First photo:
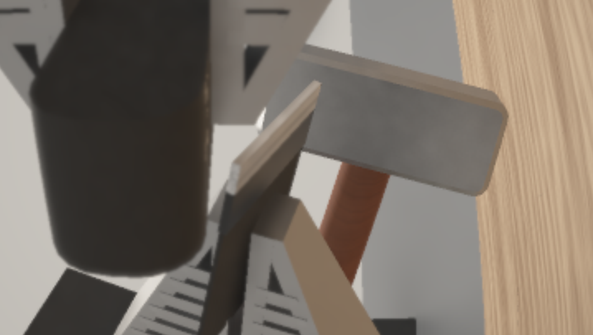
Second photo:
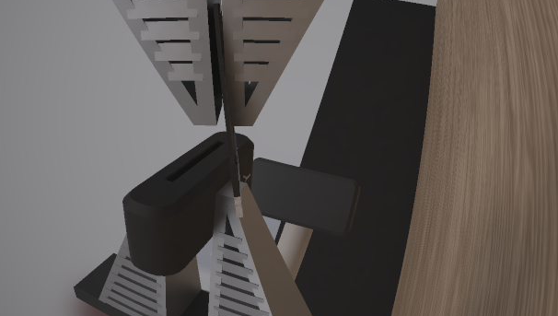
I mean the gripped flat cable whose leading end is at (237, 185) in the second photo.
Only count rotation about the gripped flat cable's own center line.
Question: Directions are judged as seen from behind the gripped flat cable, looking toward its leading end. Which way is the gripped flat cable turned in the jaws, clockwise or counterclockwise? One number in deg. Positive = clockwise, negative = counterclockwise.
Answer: -7
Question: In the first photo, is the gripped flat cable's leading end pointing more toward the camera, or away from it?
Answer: Toward
